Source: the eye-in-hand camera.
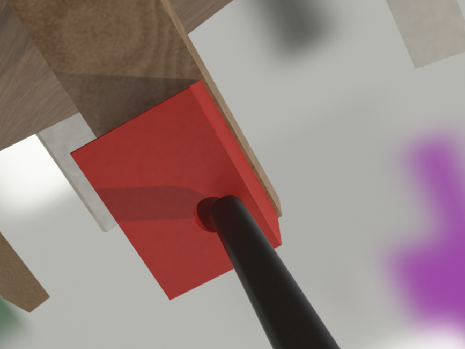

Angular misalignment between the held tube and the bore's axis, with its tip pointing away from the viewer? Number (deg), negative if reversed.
-5
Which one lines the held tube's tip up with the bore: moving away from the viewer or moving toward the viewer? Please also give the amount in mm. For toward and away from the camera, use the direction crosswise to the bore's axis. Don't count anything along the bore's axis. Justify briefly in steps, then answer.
Tip at (227, 211), bore at (213, 214)
Gap along the axis ≈ 7.9 mm
Pushed straight in, it lands at (228, 203)
Its miss has a component of 14.1 px toward the viewer
Scale that way ≈ 2.44 px/mm
Offset = 14.1 / 2.44 = 5.8 mm
So: Away, 5.8 mm
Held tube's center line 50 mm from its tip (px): (283, 310)
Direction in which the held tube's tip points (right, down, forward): [-0.35, -0.38, 0.86]
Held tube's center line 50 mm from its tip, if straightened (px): (213, 293)
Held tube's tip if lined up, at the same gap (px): (211, 223)
